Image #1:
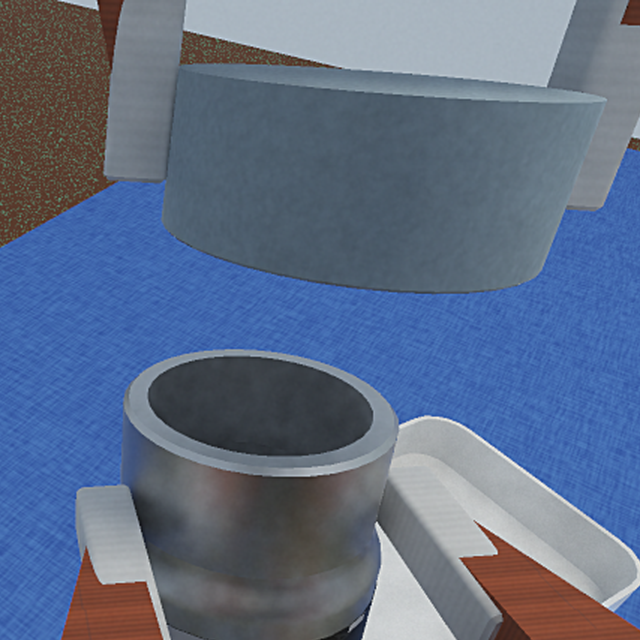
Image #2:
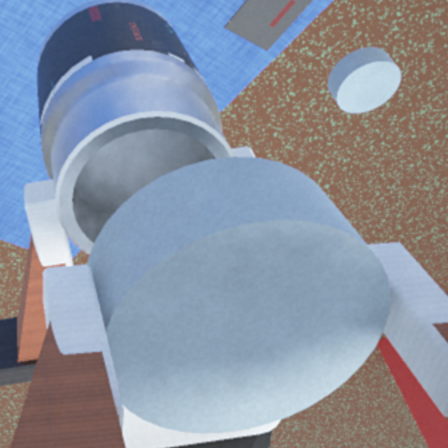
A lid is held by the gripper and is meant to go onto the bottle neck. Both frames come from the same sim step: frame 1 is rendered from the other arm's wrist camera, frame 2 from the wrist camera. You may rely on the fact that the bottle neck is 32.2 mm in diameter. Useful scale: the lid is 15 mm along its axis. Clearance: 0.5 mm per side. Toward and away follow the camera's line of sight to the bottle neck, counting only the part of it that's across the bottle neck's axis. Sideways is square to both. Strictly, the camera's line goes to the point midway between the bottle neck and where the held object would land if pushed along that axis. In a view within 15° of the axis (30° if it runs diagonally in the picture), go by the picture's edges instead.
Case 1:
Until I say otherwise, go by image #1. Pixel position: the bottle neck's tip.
[257, 399]

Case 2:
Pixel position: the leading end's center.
[339, 235]

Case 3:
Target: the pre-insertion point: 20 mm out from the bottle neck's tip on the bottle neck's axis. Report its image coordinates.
[280, 232]

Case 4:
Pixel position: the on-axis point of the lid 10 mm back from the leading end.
[363, 134]

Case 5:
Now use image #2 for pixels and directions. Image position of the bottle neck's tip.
[148, 197]

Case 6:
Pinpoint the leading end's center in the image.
[211, 268]

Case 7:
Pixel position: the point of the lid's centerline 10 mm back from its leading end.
[233, 314]

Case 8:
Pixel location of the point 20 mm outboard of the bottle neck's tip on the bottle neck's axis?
[170, 271]

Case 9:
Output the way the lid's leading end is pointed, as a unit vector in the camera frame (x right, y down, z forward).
[-0.11, -0.57, 0.81]

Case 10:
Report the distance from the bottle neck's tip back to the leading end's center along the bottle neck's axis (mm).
19.7 mm

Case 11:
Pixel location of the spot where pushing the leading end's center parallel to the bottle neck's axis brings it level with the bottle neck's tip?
[183, 196]

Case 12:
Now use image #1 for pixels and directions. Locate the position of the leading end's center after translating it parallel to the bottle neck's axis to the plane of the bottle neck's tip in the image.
[309, 400]

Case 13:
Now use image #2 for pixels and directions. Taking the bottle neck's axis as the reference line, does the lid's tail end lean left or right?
Right

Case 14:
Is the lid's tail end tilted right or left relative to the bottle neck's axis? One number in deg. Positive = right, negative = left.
3

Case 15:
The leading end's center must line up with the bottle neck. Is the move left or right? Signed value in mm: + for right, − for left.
-5.9

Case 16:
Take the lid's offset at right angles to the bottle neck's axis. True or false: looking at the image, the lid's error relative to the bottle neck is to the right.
True
